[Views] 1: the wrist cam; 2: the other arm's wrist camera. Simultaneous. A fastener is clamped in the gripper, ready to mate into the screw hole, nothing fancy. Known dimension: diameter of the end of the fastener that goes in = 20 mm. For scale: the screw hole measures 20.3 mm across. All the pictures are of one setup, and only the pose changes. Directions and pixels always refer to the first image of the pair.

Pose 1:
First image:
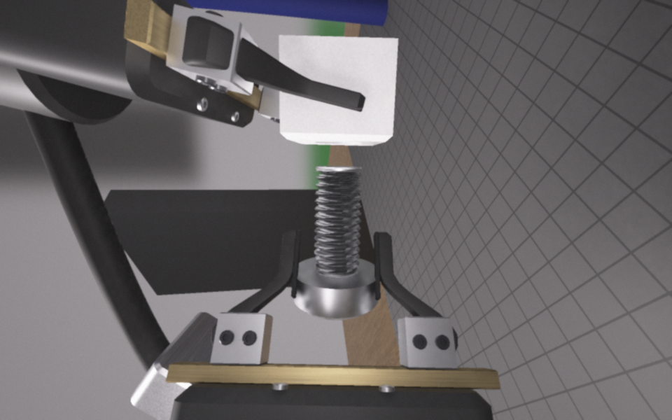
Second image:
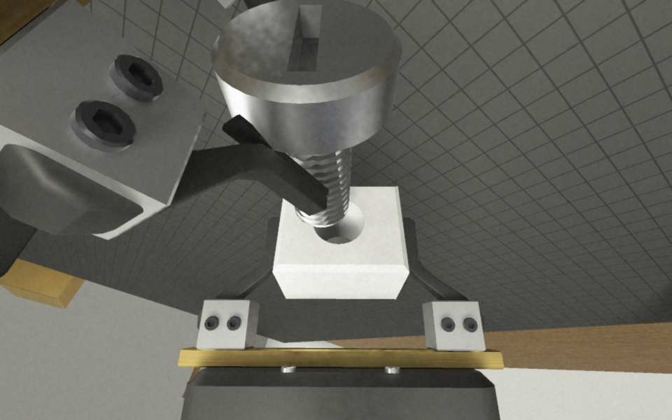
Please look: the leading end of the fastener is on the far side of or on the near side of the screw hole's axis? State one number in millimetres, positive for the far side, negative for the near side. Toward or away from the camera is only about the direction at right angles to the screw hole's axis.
-6.0

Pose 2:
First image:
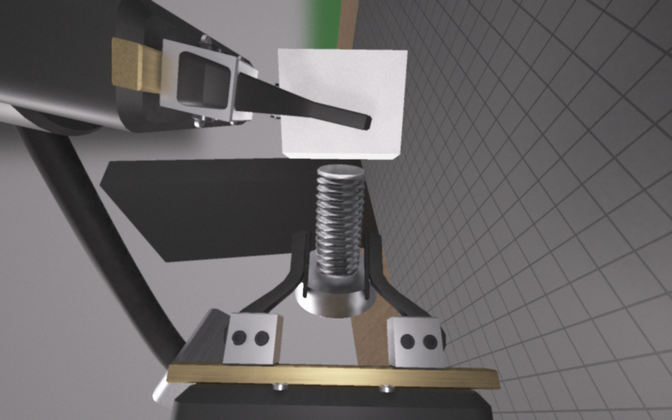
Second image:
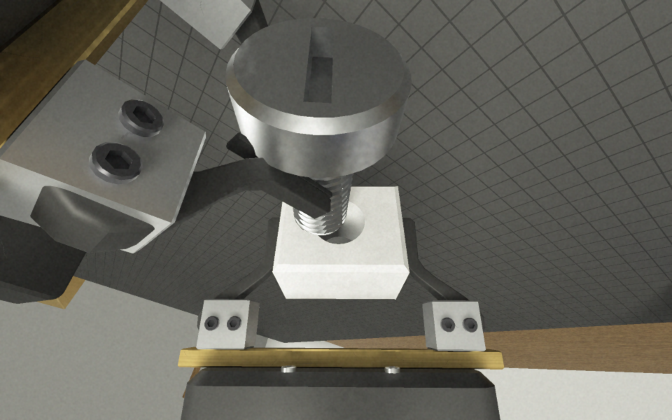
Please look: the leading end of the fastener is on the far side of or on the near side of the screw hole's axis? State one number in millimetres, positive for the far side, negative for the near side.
-6.7
